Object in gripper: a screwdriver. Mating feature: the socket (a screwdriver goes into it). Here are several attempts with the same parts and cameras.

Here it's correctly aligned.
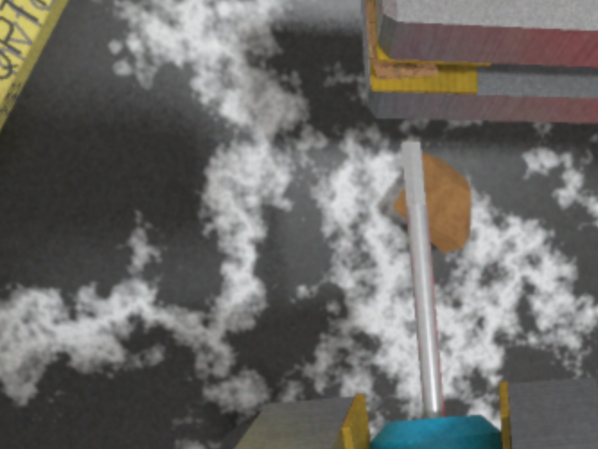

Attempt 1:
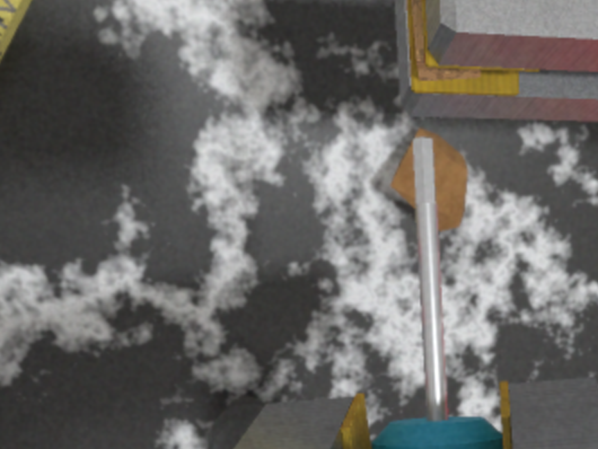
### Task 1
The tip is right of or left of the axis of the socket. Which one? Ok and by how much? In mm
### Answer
5.0 mm left

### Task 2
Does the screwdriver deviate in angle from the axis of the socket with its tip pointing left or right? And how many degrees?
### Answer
2° right

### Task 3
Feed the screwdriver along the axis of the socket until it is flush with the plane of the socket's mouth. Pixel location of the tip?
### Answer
(416, 71)

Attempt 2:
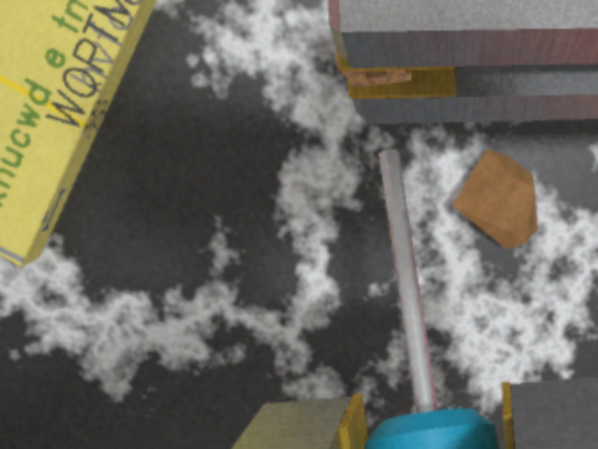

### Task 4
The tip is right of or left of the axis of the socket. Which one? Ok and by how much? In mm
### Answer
1.2 mm right

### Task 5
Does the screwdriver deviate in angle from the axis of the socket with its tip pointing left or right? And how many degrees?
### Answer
3° left

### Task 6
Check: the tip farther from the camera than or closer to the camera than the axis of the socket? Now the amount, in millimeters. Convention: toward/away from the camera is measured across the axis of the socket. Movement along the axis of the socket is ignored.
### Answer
2.9 mm farther

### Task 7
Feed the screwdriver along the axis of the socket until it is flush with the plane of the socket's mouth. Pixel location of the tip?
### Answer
(382, 79)

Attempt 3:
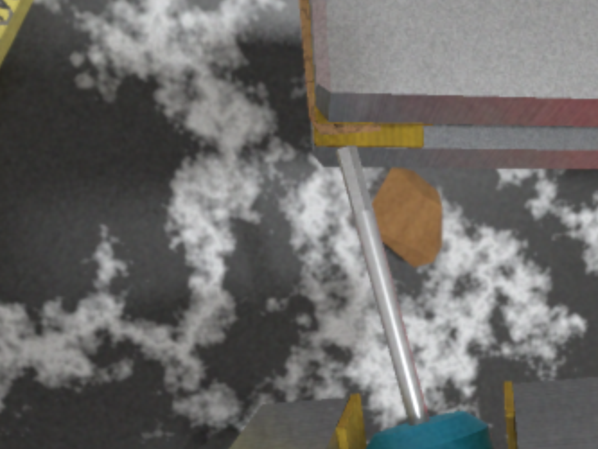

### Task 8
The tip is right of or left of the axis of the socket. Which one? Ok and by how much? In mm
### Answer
0.4 mm left

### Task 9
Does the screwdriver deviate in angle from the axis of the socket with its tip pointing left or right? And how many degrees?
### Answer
10° left

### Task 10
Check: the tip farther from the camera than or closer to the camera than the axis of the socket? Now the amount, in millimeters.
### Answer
1.8 mm closer

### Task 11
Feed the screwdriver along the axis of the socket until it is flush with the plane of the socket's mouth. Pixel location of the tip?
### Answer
(343, 120)

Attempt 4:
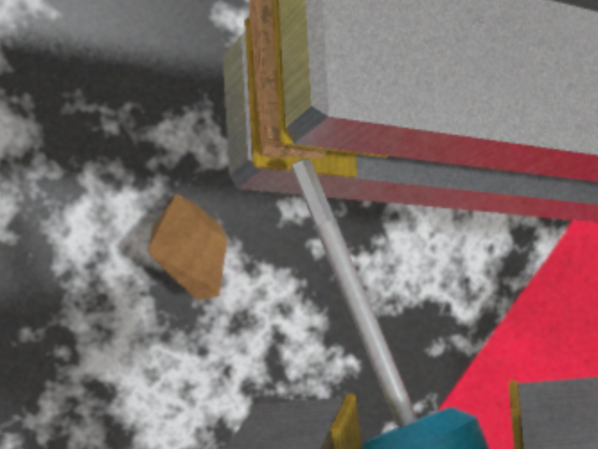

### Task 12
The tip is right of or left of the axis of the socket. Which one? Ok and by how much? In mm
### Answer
0.3 mm right

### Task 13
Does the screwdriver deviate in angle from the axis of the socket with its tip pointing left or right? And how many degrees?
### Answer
18° left

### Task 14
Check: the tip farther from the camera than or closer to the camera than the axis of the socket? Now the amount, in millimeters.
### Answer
2.1 mm closer

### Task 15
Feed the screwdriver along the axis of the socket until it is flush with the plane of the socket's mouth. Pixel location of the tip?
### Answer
(298, 144)
